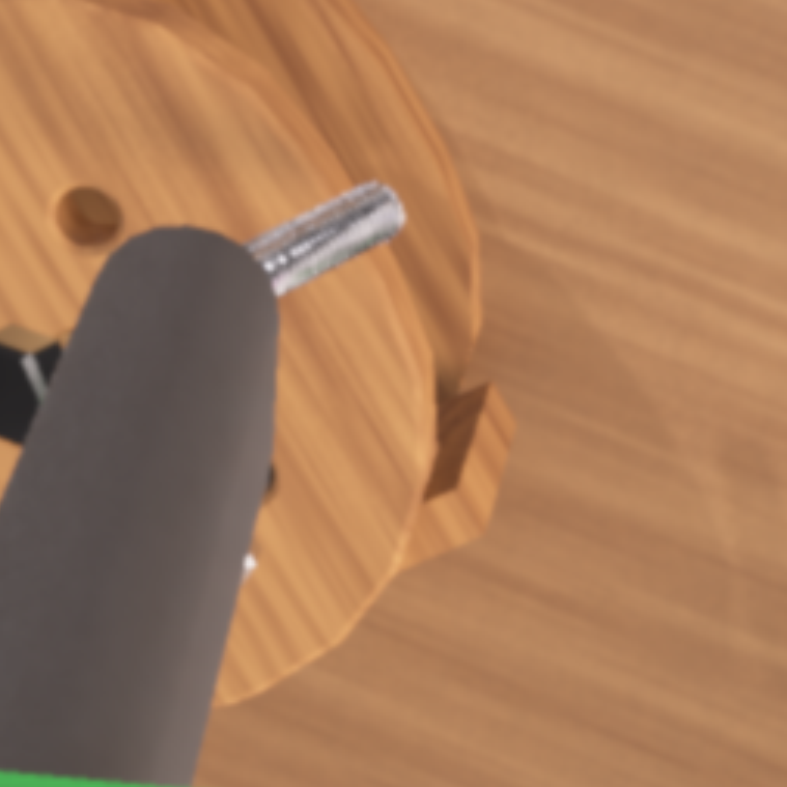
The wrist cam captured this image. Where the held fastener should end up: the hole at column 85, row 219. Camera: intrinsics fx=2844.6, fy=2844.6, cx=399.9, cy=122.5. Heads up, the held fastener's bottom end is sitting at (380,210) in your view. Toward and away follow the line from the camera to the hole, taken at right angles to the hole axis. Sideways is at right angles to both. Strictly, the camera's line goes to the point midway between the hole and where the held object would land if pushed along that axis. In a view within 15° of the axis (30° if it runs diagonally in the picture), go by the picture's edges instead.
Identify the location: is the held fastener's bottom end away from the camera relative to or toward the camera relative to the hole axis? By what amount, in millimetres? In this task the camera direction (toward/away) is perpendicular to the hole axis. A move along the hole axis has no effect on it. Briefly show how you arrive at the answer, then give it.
Tip at (380,210), hole at (85,219)
Gap along the axis ≈ 2.3 mm
Pushed straight in, it lands at (388,192)
Its miss has a component of 177.6 px toward the camera
Scale that way ≈ 17.98 px/mm
Offset = 177.6 / 17.98 = 9.9 mm
=> toward, 9.9 mm
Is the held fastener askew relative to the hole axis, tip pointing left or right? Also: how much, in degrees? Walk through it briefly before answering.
Tip at (380,210)
20 mm back along its center line: (105,347)
If it were straight, that would be at (299,385)
The difference has a component of 183.8 px left
At about 23.22 px/mm, that's 183.8 / 23.22 = 7.9 mm
Its tail end leans asin(7.9 / 20) = 23° that way, so its tip points right
=> right, 23°
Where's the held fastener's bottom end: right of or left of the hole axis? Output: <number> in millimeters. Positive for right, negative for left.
+12.4
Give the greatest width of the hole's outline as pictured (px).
67 px
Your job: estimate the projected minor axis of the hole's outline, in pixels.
59 px
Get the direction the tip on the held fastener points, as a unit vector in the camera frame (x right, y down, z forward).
[0.59, -0.28, 0.76]
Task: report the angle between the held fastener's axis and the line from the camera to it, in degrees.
42°
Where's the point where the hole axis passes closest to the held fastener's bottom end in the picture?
(73,237)
